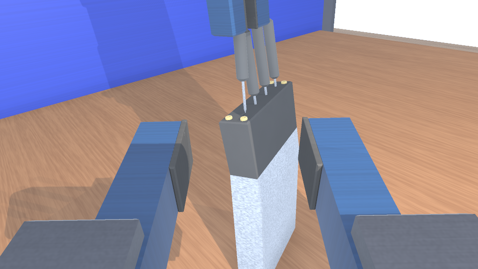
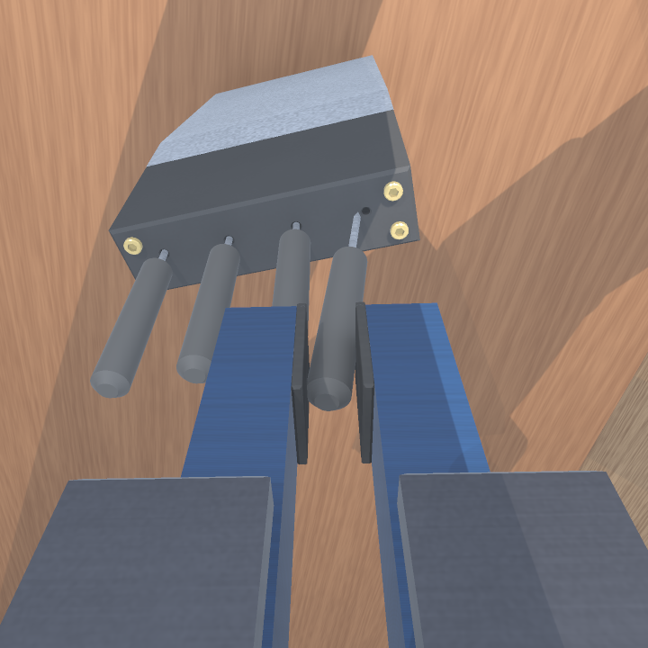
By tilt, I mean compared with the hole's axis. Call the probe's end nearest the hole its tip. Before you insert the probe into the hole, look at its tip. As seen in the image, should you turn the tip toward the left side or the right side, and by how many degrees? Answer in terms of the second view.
The left side, 7.2 degrees
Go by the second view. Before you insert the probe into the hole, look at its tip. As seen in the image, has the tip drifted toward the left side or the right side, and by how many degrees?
The right side, 7.2 degrees
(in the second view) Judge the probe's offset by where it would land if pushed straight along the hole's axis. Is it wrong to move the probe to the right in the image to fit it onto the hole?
No
